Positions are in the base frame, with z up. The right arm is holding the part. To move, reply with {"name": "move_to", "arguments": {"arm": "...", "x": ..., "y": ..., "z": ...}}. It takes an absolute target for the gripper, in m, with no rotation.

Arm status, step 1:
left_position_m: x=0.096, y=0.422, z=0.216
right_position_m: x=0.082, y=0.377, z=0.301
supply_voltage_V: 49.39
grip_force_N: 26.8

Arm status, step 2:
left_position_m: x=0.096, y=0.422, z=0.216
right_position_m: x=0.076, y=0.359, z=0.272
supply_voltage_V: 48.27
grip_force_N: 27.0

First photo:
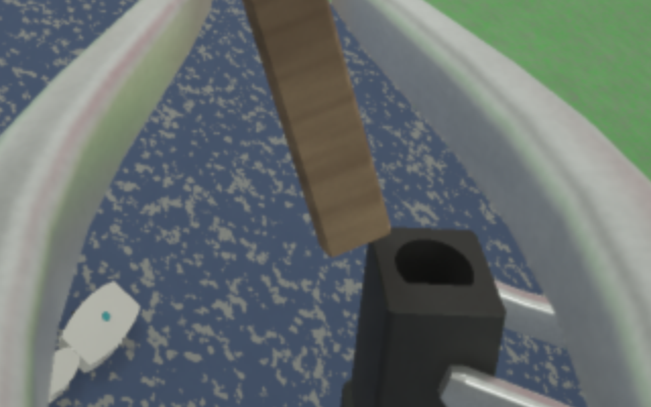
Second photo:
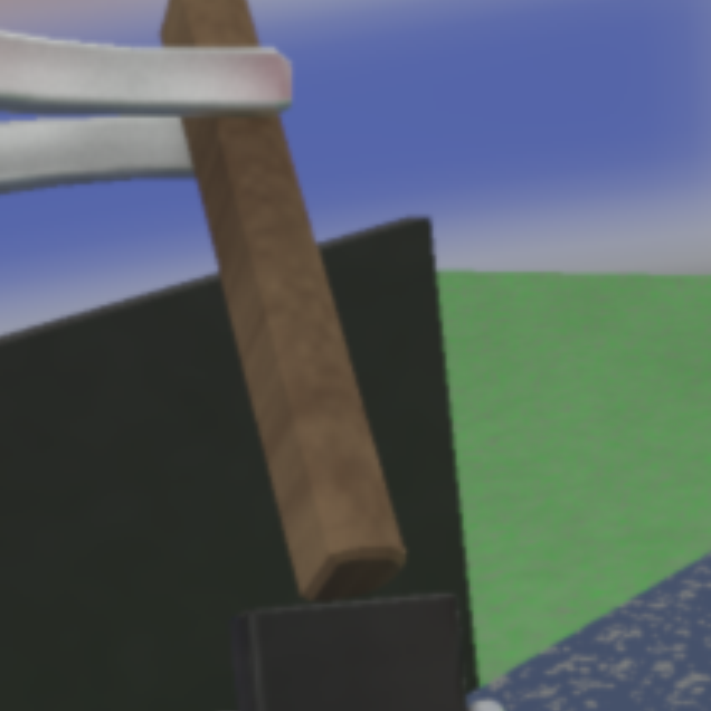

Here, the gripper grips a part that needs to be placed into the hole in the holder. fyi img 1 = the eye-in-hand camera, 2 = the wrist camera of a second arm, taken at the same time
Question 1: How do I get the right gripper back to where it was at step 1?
{"name": "move_to", "arguments": {"arm": "right", "x": 0.082, "y": 0.377, "z": 0.301}}
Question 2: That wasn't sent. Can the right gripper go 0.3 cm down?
{"name": "move_to", "arguments": {"arm": "right", "x": 0.076, "y": 0.359, "z": 0.269}}
